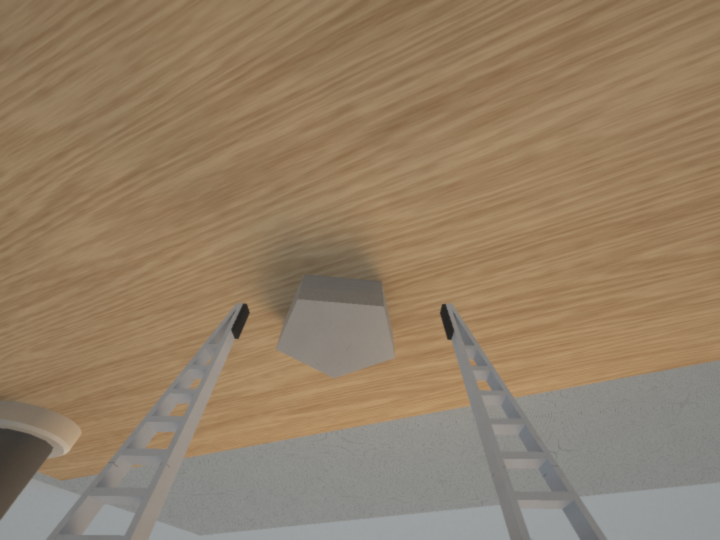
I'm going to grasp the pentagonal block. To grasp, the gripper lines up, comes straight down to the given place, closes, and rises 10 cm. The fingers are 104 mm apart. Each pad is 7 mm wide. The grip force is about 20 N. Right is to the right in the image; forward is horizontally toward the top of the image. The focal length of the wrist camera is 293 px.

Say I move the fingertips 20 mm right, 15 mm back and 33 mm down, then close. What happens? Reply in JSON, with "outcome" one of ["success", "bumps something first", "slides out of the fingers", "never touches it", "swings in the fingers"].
{"outcome": "bumps something first"}

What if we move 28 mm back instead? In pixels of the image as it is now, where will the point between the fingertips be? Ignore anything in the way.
(345, 341)
